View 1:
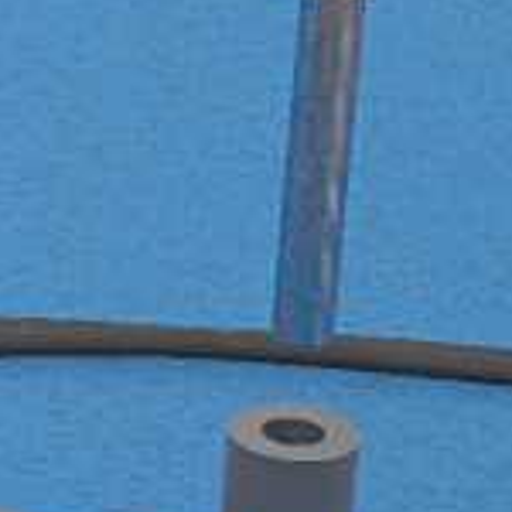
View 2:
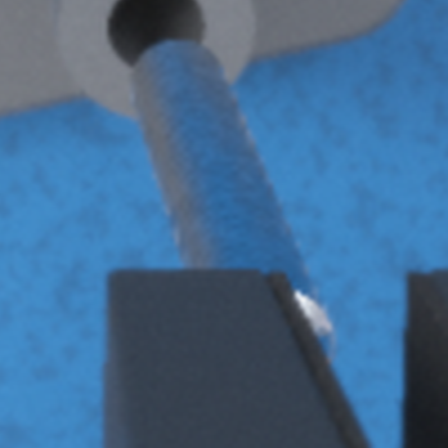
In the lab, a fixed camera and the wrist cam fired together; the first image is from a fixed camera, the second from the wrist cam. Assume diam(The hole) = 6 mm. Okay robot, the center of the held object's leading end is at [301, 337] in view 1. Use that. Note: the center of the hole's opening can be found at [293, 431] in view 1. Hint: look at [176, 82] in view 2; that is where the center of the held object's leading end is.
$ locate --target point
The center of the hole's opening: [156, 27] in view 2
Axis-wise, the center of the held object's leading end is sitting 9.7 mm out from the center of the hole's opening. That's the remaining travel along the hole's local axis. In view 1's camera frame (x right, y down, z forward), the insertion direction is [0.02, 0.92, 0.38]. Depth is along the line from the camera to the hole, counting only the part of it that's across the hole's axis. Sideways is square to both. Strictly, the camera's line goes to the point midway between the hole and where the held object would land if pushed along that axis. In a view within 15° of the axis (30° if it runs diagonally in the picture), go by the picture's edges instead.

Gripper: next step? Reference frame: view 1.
It's lined up and straight, so slide it straight in.
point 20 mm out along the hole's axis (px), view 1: [311, 234]
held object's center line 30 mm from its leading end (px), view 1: [329, 32]
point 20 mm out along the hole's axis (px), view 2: [199, 146]
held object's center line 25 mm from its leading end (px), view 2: [240, 257]
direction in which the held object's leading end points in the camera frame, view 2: [0.00, -0.22, 0.98]
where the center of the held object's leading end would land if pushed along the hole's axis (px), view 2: [156, 27]
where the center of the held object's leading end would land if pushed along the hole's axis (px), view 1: [293, 432]

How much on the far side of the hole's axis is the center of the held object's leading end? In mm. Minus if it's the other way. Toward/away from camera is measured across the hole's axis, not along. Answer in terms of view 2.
0.1
